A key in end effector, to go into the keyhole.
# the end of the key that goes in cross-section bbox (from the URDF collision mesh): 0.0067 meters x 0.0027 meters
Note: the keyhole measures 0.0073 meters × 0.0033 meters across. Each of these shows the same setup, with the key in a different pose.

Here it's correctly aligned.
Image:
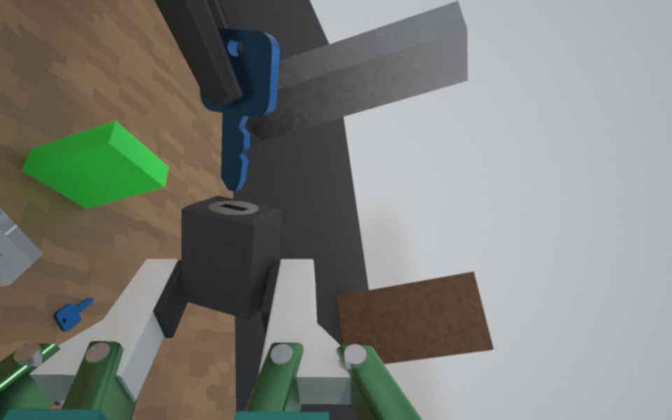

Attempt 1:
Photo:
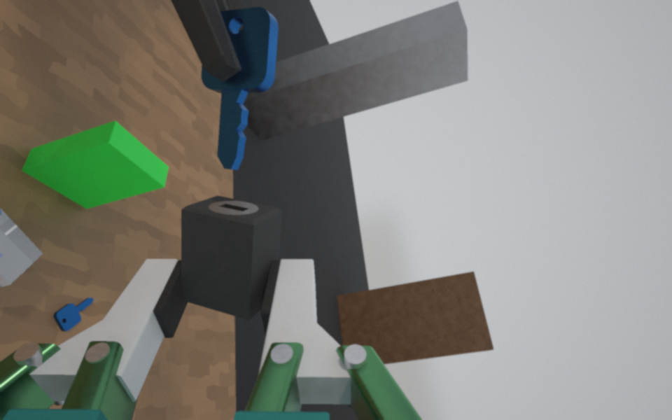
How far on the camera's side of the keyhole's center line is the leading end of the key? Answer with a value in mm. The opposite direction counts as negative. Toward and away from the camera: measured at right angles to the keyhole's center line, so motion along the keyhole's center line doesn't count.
+2.8
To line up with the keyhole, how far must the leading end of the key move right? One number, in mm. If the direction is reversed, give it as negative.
+1.1
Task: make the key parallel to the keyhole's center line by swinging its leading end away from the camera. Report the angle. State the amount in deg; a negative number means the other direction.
+13.7
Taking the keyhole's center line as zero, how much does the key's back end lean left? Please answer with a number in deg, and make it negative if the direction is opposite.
-1.9
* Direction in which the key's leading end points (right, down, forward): [-0.08, 1.00, 0.04]

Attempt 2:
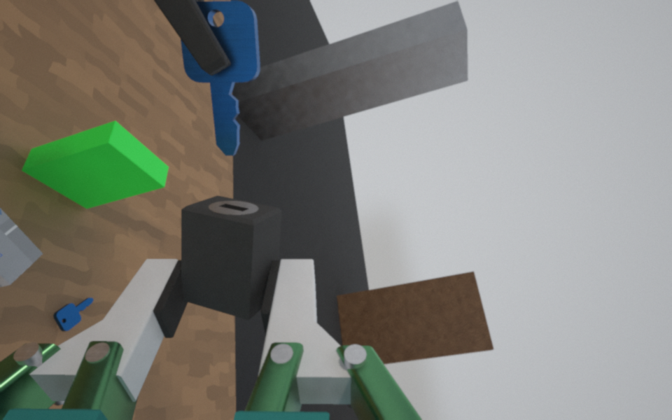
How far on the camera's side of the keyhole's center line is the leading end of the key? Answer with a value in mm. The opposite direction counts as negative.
-10.8
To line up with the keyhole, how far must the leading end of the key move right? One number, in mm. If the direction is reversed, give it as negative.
+1.3
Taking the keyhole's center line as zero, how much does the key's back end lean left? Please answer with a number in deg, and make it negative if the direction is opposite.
+6.9
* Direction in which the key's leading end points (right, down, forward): [0.01, 0.96, 0.29]

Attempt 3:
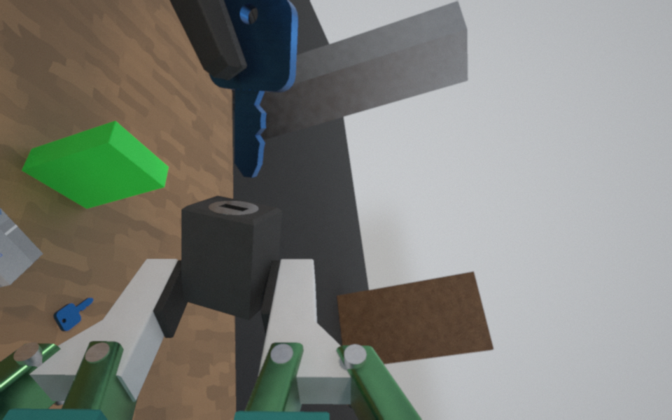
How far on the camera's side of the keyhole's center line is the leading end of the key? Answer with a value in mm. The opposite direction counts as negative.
+10.3
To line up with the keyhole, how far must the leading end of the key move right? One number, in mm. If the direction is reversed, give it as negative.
-3.6
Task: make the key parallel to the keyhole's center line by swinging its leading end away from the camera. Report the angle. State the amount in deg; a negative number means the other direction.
+2.8
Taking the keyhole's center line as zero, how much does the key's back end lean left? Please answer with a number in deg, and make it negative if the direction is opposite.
+1.6
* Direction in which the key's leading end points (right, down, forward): [-0.07, 0.97, 0.24]
